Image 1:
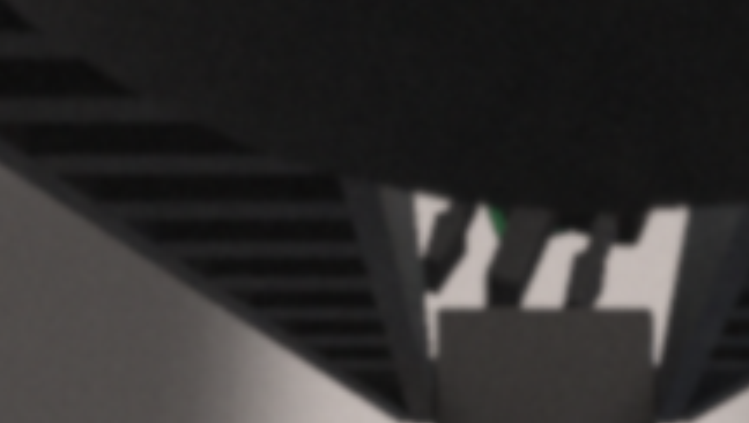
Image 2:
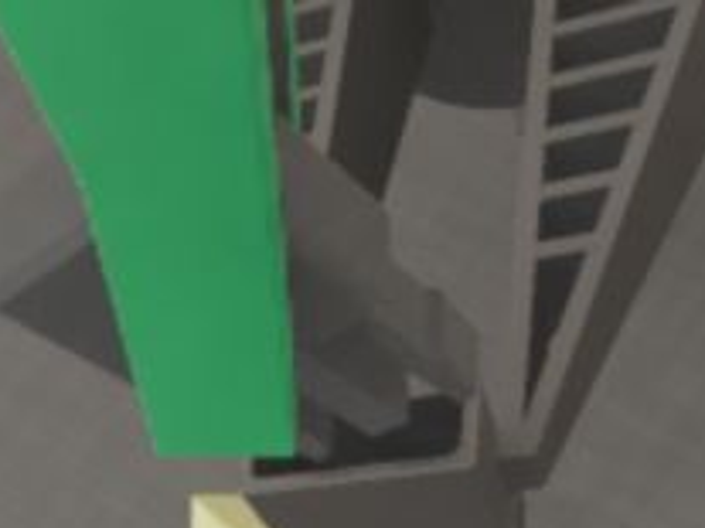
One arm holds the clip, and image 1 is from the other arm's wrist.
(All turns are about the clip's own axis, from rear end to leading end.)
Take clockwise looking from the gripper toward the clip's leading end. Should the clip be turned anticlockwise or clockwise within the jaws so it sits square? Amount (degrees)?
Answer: Anticlockwise, 10 degrees
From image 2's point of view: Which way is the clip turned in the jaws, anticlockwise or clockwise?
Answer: Clockwise
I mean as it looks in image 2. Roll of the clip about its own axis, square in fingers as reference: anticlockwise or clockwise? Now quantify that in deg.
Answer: Clockwise, 10 degrees
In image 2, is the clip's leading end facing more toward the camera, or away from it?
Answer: Away
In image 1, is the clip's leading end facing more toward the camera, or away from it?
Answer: Toward
